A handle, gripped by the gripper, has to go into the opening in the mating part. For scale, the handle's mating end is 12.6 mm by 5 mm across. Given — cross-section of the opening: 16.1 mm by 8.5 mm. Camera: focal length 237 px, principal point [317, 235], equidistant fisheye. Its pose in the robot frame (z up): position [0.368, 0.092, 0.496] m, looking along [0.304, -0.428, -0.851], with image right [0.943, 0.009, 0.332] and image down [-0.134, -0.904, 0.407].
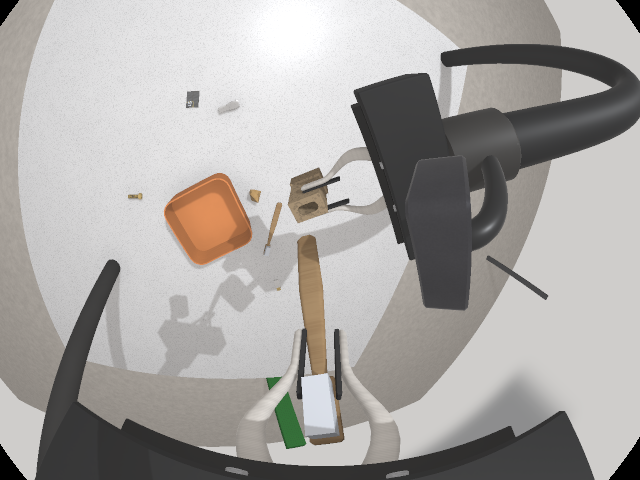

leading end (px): [306, 237]
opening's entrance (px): [308, 208]
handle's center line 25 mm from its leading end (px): [308, 260]
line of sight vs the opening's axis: 28°
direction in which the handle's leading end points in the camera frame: [-0.09, -0.54, 0.84]
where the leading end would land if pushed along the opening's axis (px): [307, 216]
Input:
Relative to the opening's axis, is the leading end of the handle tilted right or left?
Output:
left
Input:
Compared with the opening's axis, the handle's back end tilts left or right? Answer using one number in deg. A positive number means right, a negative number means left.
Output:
4
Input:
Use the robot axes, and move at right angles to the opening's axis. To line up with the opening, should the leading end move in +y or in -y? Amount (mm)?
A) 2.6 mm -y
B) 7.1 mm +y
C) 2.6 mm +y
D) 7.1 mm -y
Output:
B
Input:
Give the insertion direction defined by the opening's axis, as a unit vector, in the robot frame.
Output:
[0.32, 0.16, -0.94]
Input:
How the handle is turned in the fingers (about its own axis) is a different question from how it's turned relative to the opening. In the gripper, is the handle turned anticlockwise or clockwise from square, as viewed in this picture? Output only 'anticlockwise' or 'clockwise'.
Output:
anticlockwise
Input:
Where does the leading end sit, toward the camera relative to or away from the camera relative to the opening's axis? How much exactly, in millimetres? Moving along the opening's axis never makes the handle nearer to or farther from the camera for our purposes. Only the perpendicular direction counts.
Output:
away, 7.2 mm
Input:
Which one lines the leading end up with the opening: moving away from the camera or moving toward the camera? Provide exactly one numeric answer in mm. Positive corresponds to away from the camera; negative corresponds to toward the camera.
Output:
-7.2
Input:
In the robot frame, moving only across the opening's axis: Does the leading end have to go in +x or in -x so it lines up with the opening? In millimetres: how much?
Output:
+x, 0.3 mm
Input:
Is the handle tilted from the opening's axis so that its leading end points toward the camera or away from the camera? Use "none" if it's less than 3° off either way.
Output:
none
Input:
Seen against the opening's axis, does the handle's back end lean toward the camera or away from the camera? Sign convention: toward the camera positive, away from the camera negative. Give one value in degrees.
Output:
2
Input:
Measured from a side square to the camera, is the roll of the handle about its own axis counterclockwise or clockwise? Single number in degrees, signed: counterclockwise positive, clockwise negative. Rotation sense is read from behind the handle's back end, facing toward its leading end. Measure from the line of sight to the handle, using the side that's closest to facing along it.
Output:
10
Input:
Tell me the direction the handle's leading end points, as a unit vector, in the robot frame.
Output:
[0.24, 0.12, -0.96]
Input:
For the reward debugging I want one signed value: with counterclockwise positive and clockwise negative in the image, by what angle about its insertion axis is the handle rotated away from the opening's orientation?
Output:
-10°
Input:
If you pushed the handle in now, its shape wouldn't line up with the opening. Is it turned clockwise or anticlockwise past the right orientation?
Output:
It's turned clockwise past it.
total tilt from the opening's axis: 5°
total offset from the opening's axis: 7.2 mm
